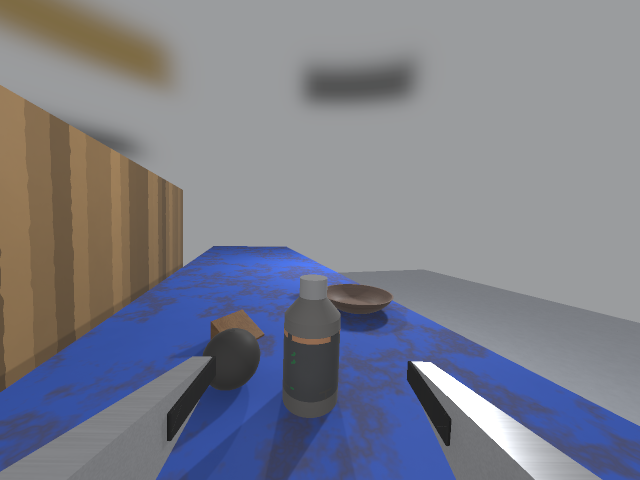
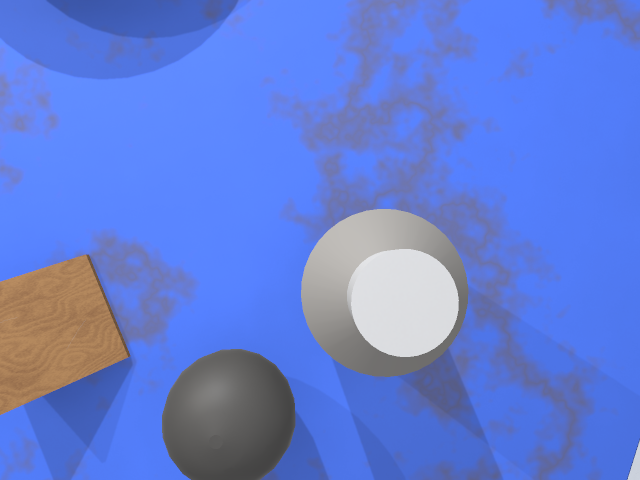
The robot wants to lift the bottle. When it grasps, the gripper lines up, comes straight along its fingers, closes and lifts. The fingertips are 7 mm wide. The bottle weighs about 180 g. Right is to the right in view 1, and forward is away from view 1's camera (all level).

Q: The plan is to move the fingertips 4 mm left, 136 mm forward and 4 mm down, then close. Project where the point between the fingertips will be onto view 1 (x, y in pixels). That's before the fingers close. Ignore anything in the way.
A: (312, 283)

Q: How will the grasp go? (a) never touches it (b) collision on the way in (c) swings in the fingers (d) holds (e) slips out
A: e
